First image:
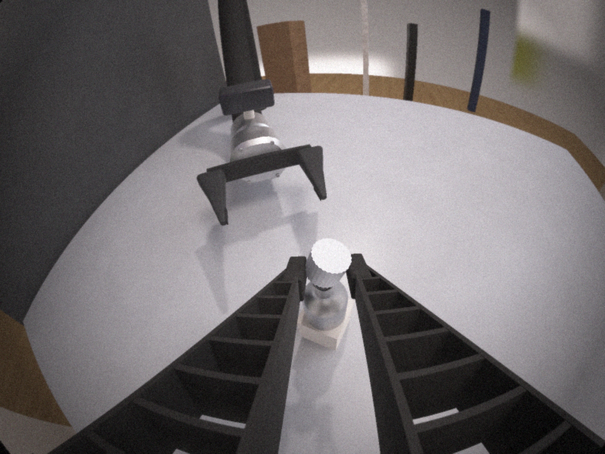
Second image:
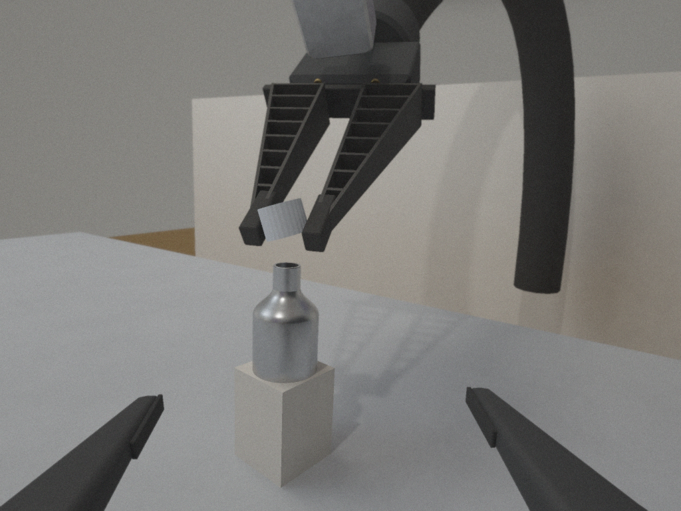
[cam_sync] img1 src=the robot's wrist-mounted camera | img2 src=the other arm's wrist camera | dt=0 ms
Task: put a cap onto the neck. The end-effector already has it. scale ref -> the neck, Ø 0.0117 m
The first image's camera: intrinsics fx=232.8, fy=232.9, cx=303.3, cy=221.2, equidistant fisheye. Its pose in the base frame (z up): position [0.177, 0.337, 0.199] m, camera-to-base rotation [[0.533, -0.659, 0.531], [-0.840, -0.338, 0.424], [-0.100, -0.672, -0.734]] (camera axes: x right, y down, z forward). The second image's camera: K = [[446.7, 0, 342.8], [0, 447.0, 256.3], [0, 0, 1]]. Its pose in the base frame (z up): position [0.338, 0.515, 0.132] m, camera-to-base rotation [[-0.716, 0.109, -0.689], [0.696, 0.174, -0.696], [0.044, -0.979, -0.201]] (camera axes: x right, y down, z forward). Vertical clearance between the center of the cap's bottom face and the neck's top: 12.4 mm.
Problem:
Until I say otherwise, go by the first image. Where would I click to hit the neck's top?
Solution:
[323, 281]
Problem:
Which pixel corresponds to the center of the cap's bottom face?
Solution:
[323, 270]
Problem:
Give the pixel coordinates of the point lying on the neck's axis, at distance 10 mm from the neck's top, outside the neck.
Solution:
[323, 271]
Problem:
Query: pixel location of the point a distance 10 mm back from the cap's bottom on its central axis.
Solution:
[329, 259]
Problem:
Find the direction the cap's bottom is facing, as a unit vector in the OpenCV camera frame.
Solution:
[-0.21, 0.66, 0.72]
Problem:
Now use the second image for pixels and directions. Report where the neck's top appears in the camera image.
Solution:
[287, 265]
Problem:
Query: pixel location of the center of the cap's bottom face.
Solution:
[288, 235]
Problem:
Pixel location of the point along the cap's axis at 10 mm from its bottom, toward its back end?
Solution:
[281, 212]
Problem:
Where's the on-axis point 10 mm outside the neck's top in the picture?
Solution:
[287, 241]
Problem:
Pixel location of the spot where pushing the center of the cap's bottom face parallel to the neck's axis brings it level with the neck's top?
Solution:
[287, 264]
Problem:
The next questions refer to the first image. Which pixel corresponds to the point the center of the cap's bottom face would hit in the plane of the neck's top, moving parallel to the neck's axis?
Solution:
[323, 282]
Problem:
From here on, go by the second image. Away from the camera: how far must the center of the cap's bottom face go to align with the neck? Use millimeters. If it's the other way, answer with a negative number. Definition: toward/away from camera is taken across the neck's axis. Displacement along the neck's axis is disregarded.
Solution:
-0.7
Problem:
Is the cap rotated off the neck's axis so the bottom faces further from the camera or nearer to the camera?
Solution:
Nearer
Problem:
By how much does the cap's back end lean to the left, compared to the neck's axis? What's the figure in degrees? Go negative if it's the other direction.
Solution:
17
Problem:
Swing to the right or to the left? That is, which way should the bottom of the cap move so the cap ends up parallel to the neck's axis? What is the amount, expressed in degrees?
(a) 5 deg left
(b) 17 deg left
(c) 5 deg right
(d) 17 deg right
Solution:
b
